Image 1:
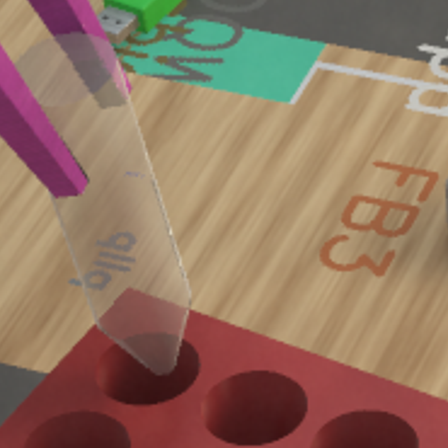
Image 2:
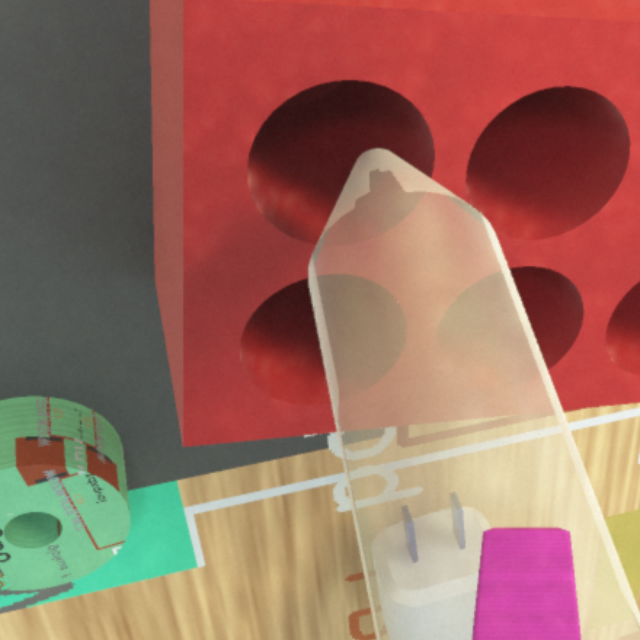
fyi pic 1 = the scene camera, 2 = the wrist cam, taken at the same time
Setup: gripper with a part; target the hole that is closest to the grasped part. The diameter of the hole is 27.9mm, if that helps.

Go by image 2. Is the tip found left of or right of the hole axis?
Right

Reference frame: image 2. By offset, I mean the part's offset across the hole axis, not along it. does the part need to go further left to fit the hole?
yes

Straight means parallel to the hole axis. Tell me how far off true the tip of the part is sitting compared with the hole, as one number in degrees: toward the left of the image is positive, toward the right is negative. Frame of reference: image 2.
-6°

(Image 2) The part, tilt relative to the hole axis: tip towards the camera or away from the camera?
Towards

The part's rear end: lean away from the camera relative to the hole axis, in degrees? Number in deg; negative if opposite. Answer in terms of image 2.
3

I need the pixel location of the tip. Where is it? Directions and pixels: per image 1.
(163, 366)

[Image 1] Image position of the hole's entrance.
(147, 368)

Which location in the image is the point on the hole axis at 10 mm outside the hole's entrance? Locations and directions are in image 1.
(142, 340)

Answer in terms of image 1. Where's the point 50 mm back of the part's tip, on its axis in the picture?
(116, 228)

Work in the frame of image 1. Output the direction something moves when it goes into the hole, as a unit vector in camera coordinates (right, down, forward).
[0.04, 0.67, 0.74]

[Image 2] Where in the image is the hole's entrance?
(343, 167)

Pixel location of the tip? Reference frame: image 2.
(376, 166)

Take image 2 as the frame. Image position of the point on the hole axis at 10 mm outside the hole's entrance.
(359, 203)

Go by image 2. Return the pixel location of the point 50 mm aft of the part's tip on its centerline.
(448, 419)

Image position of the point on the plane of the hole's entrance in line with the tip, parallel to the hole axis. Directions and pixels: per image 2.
(373, 160)

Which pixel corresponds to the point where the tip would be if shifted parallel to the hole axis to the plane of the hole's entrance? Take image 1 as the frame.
(164, 371)

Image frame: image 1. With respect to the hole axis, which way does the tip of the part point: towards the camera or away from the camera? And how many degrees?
Away, 2 deg
